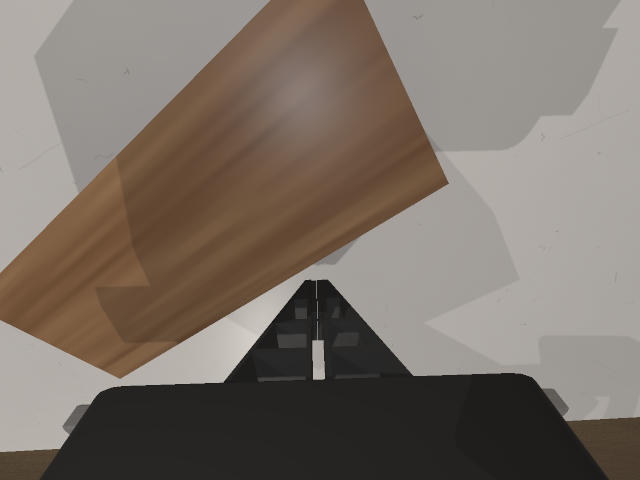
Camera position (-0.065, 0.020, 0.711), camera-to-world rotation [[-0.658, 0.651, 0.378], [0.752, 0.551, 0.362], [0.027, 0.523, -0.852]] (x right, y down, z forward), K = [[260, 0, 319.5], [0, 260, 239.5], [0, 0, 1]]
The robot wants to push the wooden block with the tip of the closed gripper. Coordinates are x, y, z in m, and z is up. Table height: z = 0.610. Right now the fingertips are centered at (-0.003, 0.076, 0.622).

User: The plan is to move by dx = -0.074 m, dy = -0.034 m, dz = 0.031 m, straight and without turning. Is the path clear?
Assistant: No

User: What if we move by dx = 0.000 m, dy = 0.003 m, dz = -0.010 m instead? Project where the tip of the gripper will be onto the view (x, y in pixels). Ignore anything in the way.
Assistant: (320, 282)

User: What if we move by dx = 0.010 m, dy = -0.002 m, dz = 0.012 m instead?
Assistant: (299, 323)
